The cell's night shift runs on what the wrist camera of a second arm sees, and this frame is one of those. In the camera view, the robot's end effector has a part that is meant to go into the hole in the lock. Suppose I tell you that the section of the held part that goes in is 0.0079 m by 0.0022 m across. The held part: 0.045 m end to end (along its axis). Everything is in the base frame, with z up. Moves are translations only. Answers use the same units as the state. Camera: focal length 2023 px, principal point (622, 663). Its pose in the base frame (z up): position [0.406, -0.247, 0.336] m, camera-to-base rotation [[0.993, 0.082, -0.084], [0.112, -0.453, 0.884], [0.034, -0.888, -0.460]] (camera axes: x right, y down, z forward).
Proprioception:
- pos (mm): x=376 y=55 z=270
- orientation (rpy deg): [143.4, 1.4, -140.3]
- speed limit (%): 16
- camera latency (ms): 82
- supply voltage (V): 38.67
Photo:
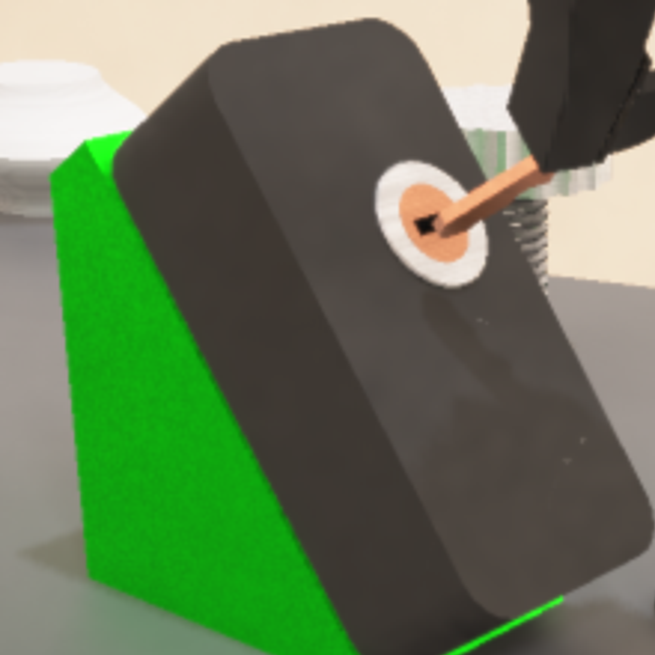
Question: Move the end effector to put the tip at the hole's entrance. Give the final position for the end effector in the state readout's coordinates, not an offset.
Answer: x=373 y=66 z=268
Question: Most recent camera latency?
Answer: 82 ms
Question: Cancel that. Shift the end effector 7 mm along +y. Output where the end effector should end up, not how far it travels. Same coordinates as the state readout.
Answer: x=376 y=62 z=270
